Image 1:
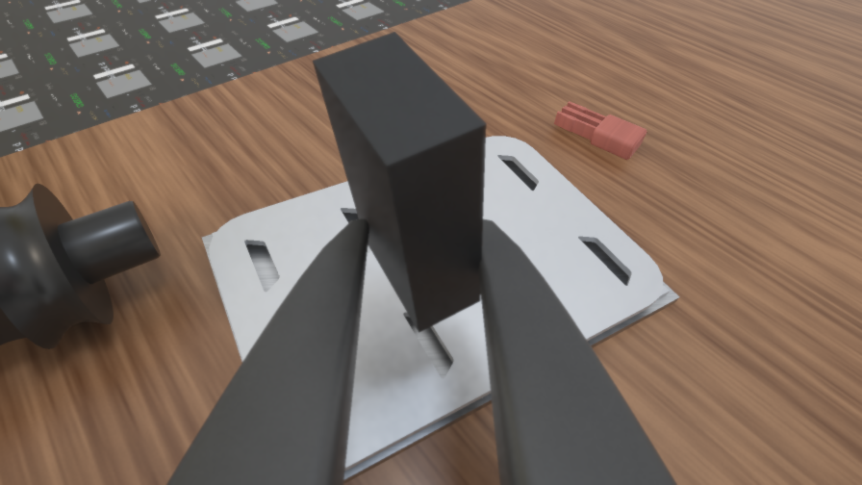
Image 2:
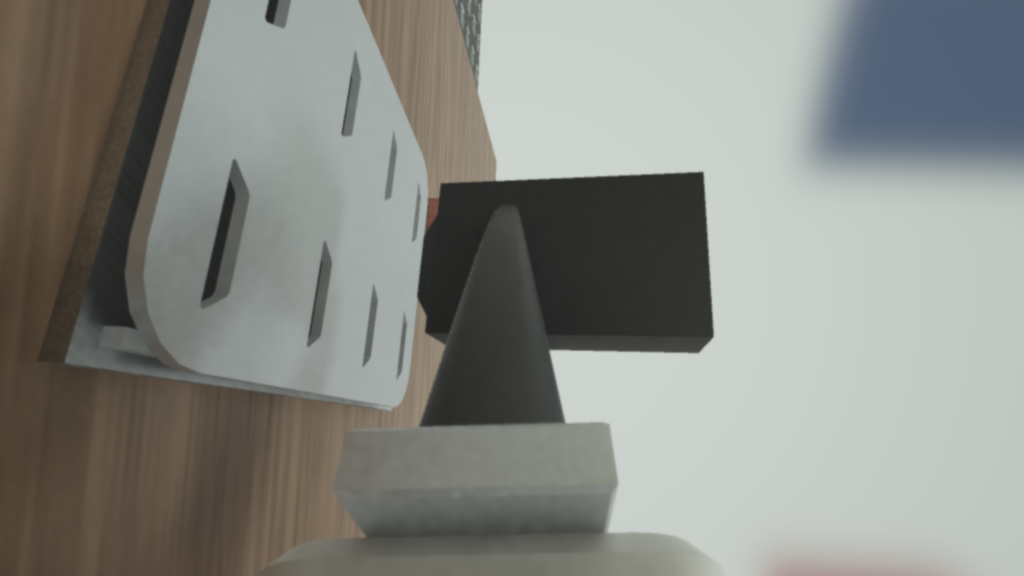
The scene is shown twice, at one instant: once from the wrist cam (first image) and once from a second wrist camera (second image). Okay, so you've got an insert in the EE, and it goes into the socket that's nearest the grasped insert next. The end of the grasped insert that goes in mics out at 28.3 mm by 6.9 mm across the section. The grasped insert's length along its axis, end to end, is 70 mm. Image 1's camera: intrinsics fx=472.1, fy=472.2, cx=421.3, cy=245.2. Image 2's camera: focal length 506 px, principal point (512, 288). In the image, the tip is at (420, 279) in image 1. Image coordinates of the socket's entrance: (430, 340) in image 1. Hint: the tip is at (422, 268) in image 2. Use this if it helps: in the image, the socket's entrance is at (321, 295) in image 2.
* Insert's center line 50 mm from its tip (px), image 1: (402, 162)
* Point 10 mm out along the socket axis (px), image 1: (431, 325)
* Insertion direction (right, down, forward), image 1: [-0.04, 0.65, 0.76]
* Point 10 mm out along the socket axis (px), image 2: (358, 296)
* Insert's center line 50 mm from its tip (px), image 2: (616, 266)
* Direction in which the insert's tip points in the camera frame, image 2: [-0.98, 0.00, 0.19]
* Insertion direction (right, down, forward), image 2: [-1.00, -0.04, 0.06]
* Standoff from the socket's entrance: 26.4 mm
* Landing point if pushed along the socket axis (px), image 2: (325, 264)
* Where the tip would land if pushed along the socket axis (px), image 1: (418, 322)
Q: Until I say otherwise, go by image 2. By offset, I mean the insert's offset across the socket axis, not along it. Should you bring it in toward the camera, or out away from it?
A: In toward the camera
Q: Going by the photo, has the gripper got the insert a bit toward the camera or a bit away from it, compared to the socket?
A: A bit away from the camera, 1.8 mm.
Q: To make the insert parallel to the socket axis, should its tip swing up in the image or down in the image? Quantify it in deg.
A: Up, 2°
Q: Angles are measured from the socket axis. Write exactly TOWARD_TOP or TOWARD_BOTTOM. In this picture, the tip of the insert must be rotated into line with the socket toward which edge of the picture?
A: TOWARD_TOP
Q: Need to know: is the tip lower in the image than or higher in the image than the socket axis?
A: Higher
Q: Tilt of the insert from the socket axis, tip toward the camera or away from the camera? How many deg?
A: Away, 7°
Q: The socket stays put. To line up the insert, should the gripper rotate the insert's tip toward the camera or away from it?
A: Rotate the tip 7° toward the camera.
